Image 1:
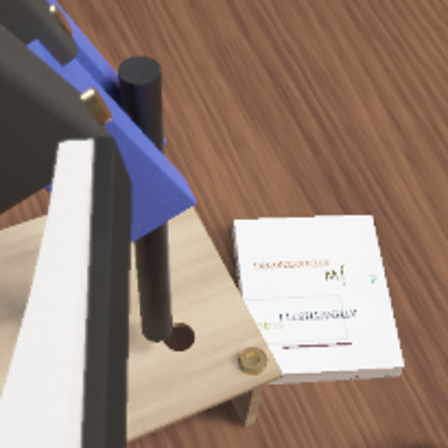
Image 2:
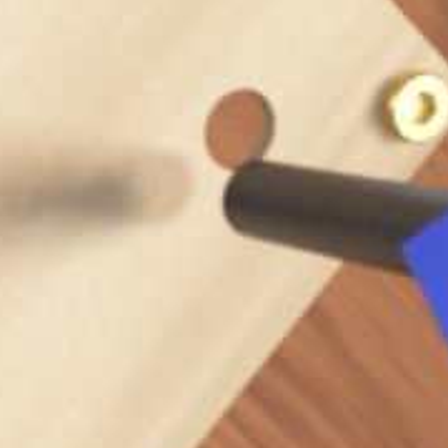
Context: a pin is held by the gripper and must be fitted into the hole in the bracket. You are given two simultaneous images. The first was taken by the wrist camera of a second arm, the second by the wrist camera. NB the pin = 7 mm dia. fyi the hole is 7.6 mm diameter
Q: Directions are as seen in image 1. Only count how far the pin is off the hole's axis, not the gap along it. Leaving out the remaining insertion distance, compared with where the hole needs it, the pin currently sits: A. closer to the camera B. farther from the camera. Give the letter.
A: A
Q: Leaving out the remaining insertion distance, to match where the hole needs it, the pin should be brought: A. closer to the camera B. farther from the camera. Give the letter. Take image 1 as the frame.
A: B
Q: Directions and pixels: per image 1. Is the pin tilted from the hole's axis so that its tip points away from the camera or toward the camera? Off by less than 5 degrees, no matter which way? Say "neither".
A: Toward
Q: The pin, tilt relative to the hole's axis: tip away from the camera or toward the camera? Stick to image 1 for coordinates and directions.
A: Toward
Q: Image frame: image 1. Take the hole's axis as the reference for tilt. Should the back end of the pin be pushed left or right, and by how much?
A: Right, 3°
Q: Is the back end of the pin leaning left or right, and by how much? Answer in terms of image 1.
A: Left, 3°
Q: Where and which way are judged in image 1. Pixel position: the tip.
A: (157, 329)
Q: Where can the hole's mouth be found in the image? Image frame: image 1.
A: (179, 337)
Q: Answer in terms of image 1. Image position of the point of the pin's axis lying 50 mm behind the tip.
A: (146, 178)
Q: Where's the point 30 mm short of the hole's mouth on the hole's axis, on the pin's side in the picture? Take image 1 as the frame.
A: (182, 272)
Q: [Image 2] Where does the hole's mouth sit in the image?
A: (240, 130)
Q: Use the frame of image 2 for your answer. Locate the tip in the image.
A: (257, 199)
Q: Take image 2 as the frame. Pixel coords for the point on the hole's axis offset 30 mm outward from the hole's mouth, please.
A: (446, 181)
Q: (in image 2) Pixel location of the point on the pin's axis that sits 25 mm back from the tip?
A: (413, 230)
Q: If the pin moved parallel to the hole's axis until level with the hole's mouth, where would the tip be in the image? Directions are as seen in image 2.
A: (203, 182)
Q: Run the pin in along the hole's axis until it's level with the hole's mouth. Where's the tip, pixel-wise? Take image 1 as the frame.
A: (156, 347)
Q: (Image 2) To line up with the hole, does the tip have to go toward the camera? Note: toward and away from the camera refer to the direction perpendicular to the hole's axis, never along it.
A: No
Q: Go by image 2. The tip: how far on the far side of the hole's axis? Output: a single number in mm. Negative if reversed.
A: -2.1
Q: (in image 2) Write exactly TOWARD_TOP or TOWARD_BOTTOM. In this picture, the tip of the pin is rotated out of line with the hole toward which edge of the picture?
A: TOWARD_BOTTOM
